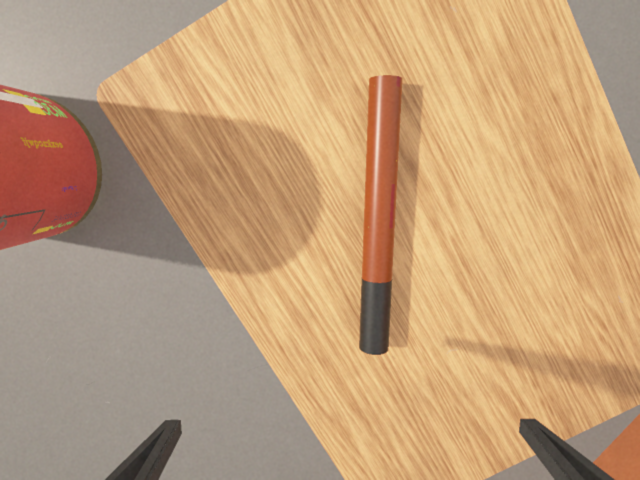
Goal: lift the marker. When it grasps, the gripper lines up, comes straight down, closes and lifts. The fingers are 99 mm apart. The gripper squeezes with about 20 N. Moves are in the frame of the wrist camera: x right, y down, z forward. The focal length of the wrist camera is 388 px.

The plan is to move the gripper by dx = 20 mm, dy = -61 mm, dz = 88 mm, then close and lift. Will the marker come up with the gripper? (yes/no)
yes

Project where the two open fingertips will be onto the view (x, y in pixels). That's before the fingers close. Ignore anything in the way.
[281, 228] and [471, 228]
